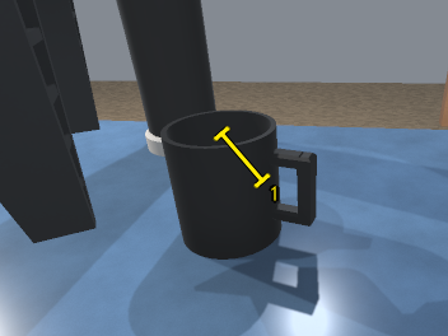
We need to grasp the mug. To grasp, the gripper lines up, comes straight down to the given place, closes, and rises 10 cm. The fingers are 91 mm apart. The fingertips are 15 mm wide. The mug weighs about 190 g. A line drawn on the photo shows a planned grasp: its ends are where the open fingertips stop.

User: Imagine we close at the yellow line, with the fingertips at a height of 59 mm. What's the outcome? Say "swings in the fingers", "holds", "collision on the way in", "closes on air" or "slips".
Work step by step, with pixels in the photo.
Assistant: Open fingertips: (221, 133) and (262, 180)
Way in: clear.
The fingers overlap it by 22 mm from their tips.
Width at the pads: 73 mm
Once gripped, the pads press on it head-on.
Weight: about 190 g
Center of mass: (235, 189), 8 mm horizontally from the middle of where it's gripped
The pads can hold that.
Answer: holds
